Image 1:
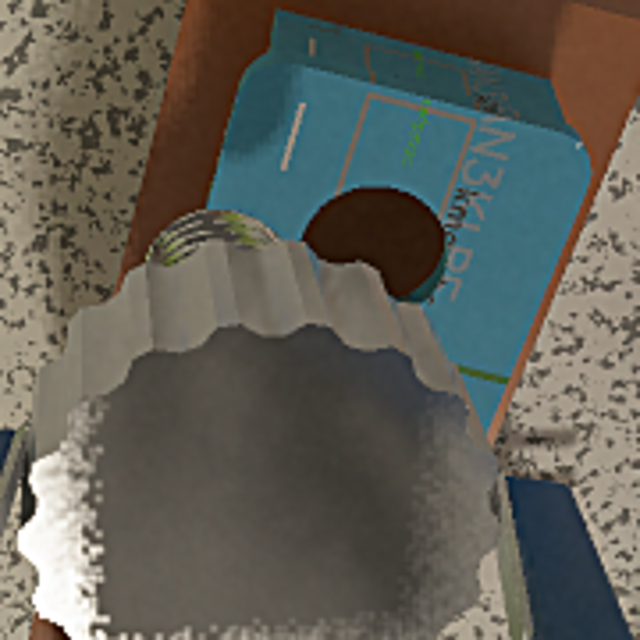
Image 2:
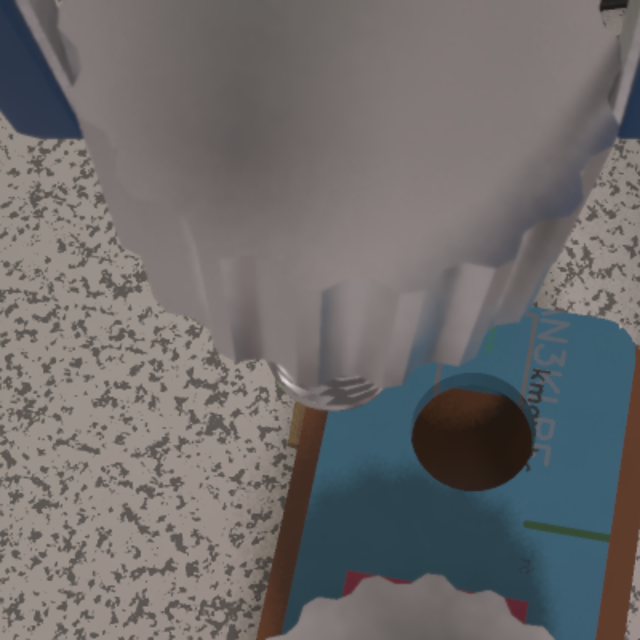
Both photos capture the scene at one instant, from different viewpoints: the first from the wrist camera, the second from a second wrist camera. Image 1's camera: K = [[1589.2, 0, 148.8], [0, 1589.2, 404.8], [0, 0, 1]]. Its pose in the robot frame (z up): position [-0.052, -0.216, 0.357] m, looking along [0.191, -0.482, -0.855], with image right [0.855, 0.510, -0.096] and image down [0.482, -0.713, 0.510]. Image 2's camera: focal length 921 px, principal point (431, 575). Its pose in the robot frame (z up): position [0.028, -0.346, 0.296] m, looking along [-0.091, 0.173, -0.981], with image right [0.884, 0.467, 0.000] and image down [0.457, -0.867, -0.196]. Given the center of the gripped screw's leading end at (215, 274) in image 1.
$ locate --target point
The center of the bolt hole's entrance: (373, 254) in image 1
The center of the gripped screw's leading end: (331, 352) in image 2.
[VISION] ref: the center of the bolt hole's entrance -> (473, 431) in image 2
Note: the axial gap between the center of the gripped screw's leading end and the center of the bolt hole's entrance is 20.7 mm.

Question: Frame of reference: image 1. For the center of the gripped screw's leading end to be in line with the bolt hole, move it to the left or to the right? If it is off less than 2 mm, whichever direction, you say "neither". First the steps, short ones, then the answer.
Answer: Tip at (215, 274), bolt hole at (373, 254)
Gap along the axis ≈ 20.7 mm
Pushed straight in, it lands at (224, 211)
Its miss has a component of 150.4 px to the left
Scale that way ≈ 7.01 px/mm
Offset = 150.4 / 7.01 = 21.5 mm
Answer: right
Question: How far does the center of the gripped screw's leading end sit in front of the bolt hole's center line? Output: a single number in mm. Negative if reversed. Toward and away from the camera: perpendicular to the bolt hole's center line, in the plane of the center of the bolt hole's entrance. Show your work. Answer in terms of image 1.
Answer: Image 1: tip at (215, 274), bolt hole at (373, 254)
Image 2: tip at (331, 352), bolt hole at (473, 431)
Let g be the gap along the axis, d the offset away from image 1's camera, and s the offset to the right in image 1
s ≈ -21.5 mm
In image 1 it looks 1.2 mm out along the axis: 0.43 g + 0.9 d + 0.1 s = 1.2
In image 2 it looks 9.0 mm out along the axis: 0.35 g - 0.92 d + 0.18 s = 9.0
Solving: g = 20.6 mm, d = -6.1 mm
Answer: 6.1
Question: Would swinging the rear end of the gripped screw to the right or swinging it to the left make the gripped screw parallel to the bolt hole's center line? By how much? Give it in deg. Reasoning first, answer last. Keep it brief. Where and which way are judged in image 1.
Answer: Tip at (215, 274)
50 mm back along its center line: (252, 481)
If it were straight, that would be at (186, 484)
The difference has a component of 65.3 px to the right
At about 9.56 px/mm, that's 65.3 / 9.56 = 6.8 mm
Its rear end leans asin(6.8 / 50) = 8° that way, so its tip points to the left
Answer: left, 8°
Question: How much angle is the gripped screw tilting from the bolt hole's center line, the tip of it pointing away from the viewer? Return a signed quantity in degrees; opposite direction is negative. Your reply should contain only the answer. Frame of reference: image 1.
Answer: 0
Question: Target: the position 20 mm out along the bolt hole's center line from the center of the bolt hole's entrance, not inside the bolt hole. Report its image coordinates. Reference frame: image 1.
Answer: (376, 319)
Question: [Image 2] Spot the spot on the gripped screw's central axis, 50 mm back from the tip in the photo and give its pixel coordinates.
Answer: (347, 119)
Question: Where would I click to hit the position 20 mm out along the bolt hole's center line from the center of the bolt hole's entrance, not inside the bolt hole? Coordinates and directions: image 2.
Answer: (479, 384)
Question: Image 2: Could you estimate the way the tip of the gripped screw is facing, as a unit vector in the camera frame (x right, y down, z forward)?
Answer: [-0.14, 0.21, 0.97]
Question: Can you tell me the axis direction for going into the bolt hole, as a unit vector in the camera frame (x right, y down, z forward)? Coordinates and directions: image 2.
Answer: [0.00, 0.20, 0.98]
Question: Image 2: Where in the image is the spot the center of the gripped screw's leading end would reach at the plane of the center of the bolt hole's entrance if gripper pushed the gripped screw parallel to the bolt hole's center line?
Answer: (344, 404)
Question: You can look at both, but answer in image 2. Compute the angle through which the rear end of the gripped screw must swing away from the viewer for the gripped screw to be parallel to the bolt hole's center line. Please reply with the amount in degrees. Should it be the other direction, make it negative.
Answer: 0
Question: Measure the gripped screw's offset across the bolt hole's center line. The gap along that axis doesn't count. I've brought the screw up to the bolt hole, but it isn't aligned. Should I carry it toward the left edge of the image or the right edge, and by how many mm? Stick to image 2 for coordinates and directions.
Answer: The right edge, 21.4 mm
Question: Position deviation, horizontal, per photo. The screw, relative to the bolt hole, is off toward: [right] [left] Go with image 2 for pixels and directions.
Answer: Left
